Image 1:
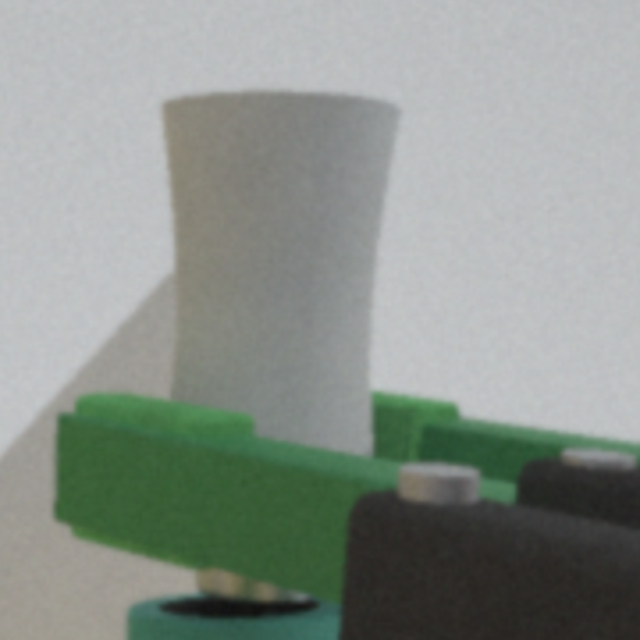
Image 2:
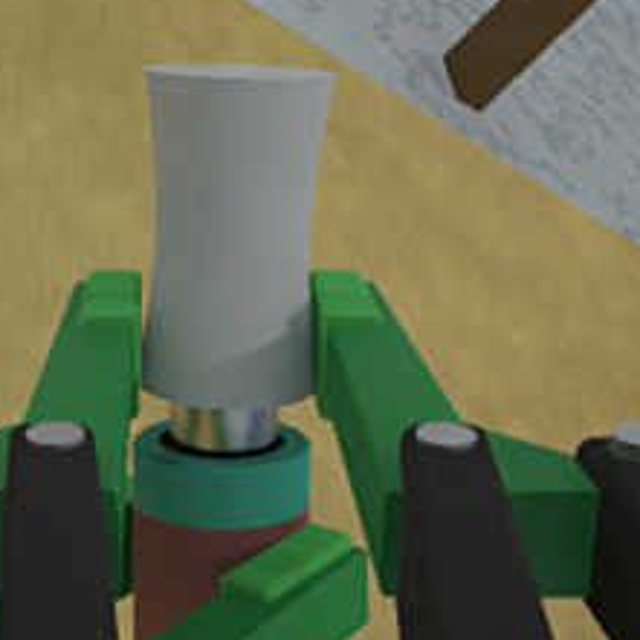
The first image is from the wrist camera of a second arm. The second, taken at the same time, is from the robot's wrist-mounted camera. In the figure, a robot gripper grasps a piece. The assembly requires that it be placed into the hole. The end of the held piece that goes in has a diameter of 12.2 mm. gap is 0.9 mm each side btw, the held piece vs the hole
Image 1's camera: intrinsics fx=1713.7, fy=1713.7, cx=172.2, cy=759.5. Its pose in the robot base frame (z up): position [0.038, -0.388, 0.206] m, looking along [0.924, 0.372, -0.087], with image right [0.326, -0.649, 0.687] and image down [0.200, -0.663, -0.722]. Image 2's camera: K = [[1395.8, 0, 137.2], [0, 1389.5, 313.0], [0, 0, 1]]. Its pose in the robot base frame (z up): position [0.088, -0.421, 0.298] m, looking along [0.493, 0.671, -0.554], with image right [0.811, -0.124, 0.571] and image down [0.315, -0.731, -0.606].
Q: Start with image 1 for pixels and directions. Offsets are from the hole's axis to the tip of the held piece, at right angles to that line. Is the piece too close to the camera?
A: Yes.
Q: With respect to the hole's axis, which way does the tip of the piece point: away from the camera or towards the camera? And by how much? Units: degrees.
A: 0 degrees
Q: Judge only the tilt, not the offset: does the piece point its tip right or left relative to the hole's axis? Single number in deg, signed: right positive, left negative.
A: -3
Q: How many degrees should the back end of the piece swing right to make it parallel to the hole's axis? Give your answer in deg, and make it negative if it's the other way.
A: -3
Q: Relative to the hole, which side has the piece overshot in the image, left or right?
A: Right
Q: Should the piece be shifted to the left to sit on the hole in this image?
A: Yes
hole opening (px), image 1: (238, 605)
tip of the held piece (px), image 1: (263, 591)
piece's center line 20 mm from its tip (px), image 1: (271, 359)
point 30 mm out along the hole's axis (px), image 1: (234, 258)
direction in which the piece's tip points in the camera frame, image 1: [-0.02, 0.97, 0.23]
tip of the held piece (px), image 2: (223, 433)
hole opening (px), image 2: (221, 439)
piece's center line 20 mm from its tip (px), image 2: (230, 259)
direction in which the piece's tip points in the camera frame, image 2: [-0.03, 0.97, 0.24]
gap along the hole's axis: 1.6 mm
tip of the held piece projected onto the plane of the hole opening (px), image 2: (223, 447)
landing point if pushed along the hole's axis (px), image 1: (263, 609)
